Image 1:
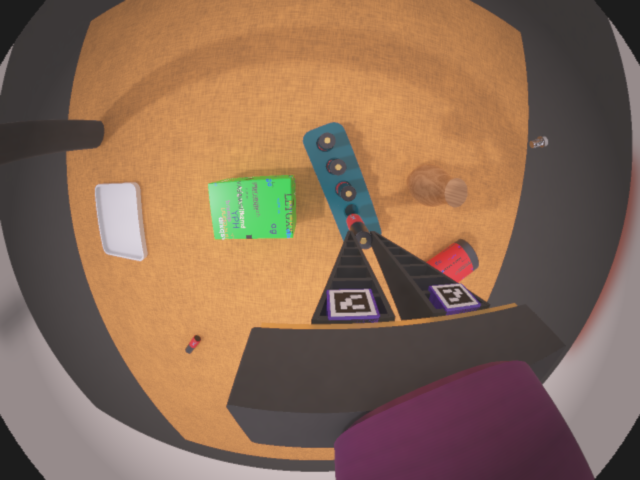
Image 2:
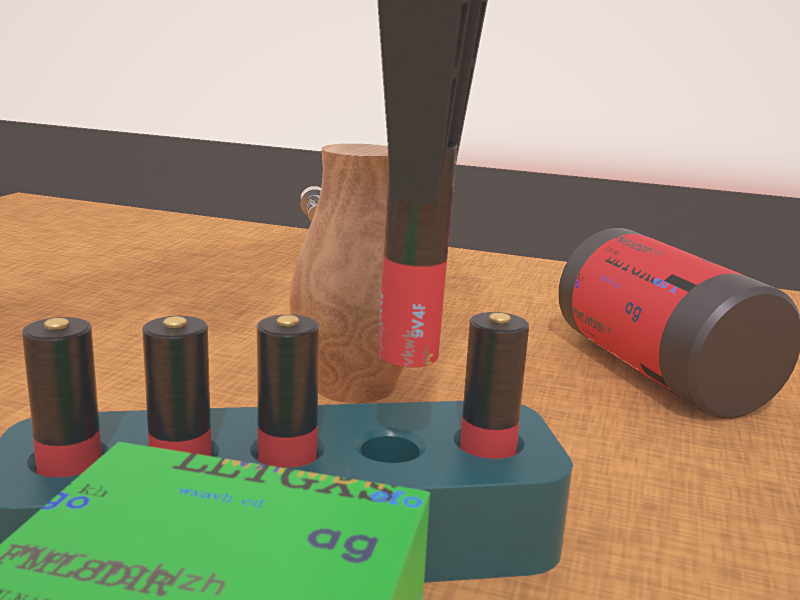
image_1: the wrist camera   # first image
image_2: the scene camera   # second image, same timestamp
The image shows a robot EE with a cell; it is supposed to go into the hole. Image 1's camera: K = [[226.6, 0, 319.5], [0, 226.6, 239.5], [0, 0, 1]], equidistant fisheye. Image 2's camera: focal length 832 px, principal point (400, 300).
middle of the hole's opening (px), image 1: (352, 211)
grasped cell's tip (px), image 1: (353, 221)
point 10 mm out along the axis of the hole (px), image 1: (353, 213)
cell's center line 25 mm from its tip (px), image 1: (358, 229)
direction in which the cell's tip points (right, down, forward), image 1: [0.00, -0.37, 0.93]
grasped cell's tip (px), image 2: (408, 355)
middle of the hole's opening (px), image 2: (390, 444)
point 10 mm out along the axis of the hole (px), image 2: (392, 408)
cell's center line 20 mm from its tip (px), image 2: (414, 274)
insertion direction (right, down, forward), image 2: [-0.05, 0.95, 0.32]
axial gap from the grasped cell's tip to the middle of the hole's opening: 25.3 mm
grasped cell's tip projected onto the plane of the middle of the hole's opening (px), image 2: (403, 451)
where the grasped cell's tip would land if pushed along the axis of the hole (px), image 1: (349, 214)

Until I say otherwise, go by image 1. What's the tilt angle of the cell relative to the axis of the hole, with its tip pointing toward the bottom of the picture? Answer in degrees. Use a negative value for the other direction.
-1

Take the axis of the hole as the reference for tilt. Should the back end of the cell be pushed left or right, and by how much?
Right, 2°

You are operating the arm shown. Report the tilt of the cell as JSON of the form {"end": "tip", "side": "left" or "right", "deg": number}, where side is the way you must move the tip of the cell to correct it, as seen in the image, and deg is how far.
{"end": "tip", "side": "left", "deg": 2}

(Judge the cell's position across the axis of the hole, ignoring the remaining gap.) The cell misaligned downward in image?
Yes

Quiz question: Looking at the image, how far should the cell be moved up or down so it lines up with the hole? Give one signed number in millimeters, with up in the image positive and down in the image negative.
+3.8 mm

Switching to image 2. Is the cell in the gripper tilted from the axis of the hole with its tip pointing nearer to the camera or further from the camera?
further
